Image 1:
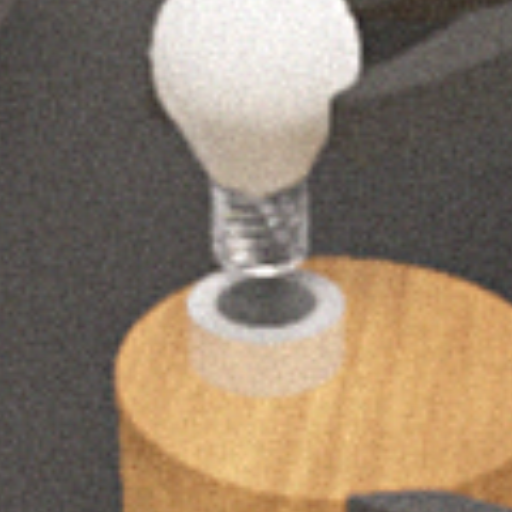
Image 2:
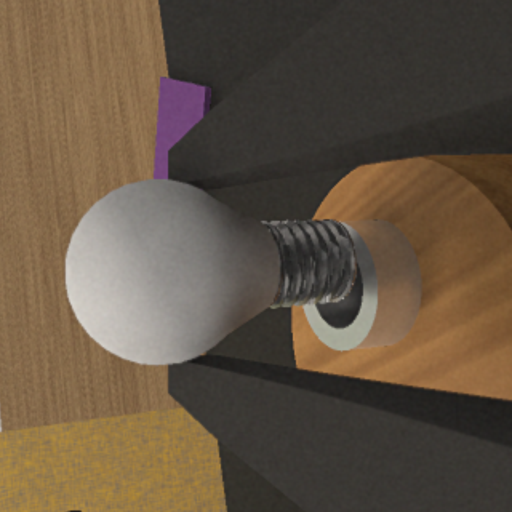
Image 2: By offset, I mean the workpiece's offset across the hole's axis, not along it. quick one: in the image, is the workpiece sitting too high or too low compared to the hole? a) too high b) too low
a

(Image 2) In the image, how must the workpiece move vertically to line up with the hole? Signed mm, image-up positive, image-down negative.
-5 mm

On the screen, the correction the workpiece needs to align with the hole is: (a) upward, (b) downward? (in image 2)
(b) downward

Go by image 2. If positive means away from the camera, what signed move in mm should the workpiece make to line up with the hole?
+7 mm

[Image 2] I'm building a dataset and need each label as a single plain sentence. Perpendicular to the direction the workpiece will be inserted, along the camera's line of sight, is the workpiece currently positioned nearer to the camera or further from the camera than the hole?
It is positioned nearer to the camera.

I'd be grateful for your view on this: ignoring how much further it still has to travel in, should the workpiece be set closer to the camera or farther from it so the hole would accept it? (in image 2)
farther

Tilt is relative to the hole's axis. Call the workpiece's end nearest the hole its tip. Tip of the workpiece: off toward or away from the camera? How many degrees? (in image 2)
Toward, 2°

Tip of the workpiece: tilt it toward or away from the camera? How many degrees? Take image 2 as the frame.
Away, 2°
